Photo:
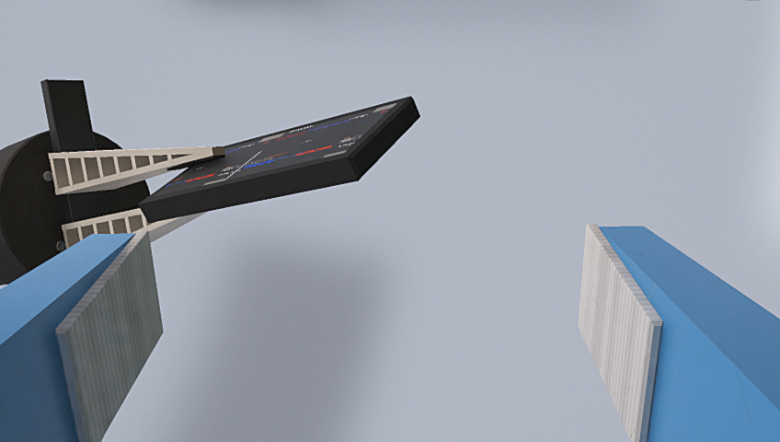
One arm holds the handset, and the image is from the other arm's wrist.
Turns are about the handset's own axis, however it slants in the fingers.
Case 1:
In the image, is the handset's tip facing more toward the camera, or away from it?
toward
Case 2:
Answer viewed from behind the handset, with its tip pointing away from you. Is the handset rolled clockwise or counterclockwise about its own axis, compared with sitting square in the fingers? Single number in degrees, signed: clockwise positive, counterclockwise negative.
24
